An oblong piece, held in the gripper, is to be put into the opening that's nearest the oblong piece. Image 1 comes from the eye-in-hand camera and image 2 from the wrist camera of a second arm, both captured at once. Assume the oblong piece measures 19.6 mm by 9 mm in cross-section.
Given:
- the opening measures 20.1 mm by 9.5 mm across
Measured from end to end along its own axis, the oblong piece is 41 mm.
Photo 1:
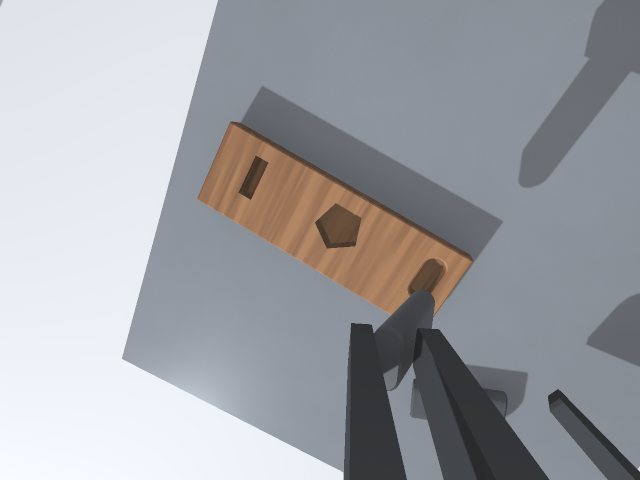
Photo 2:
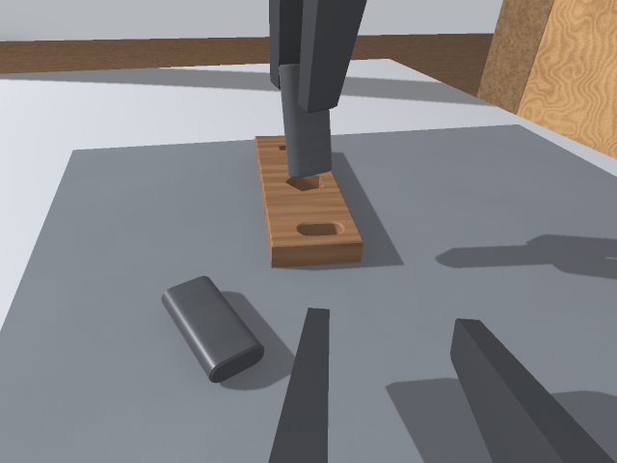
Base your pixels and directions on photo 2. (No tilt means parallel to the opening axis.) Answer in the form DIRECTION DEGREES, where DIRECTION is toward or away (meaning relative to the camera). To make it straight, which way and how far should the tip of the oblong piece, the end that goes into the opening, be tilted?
away 13
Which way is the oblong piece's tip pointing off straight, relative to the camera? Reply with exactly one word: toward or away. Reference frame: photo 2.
toward
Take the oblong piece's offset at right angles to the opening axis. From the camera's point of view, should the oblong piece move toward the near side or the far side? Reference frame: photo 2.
Toward the far side.
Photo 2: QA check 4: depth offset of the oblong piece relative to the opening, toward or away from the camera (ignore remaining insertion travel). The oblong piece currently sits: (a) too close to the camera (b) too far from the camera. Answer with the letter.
a
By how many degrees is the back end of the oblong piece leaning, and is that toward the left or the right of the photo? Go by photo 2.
8°, toward the left.
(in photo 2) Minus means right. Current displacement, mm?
6 mm
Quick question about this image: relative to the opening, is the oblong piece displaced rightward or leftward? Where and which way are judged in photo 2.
It's displaced leftward.
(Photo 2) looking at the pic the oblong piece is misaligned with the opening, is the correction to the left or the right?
to the right
